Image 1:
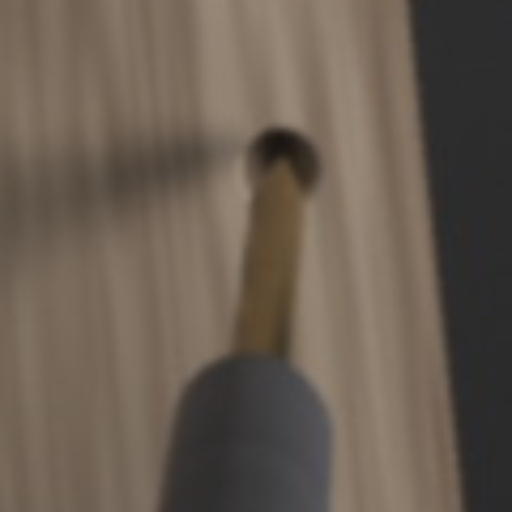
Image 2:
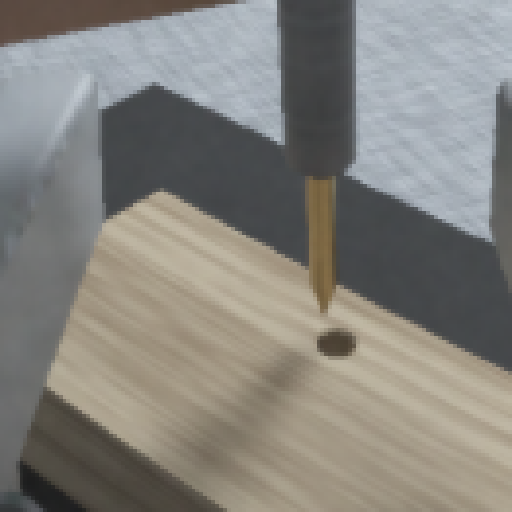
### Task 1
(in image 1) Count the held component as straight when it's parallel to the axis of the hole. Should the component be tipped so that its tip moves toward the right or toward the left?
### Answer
Its tip should move toward the left.
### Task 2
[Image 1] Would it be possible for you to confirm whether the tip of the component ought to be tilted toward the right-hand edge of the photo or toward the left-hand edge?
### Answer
It ought to be tilted toward the left-hand edge.
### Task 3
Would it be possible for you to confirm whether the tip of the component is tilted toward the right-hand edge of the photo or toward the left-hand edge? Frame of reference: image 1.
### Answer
It is tilted toward the right-hand edge.
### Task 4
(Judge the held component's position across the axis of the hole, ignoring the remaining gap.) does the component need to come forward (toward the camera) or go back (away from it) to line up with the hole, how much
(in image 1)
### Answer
back, 3.0 mm
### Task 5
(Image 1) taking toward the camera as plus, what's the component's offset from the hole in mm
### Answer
+3.0 mm
